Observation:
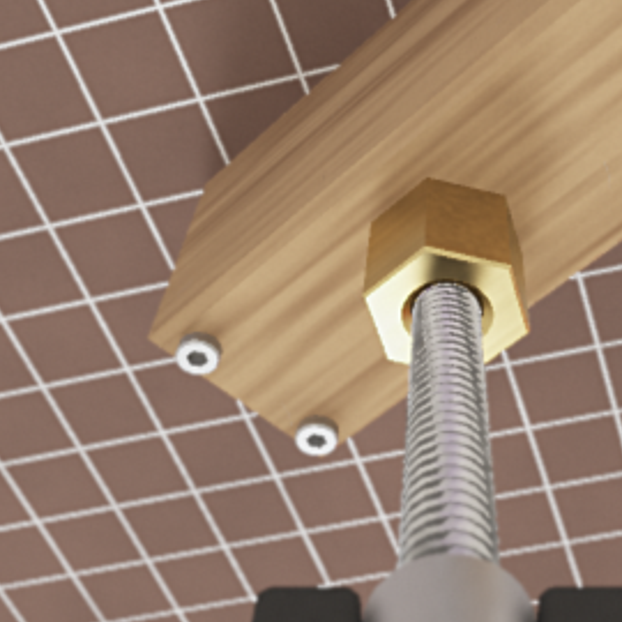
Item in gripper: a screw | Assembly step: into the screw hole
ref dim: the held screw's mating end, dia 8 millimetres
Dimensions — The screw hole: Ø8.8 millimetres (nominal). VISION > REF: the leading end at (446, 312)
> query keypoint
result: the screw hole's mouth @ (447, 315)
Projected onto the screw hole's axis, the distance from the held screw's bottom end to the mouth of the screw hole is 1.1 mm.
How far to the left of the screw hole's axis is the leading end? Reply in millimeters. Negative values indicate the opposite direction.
0.1
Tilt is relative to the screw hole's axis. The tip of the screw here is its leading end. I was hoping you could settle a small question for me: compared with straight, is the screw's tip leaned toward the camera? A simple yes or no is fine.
No
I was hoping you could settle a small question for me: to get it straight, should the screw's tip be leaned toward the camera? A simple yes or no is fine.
Yes
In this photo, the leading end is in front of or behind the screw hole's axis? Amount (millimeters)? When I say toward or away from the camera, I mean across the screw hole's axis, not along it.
1.5 mm in front
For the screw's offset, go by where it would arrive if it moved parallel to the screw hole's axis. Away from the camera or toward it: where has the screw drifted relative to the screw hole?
Toward it
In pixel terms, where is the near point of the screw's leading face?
(446, 281)
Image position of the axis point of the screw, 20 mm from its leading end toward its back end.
(447, 419)
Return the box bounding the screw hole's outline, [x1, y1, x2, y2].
[409, 286, 484, 343]
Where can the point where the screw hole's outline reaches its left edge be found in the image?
(409, 315)
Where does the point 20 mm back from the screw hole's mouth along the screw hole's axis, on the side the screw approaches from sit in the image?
(446, 464)
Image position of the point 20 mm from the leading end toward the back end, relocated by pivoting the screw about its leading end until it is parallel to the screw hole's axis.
(446, 463)
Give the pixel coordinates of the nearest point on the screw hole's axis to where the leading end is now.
(447, 322)
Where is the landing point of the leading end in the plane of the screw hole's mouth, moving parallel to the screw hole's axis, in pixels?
(446, 306)
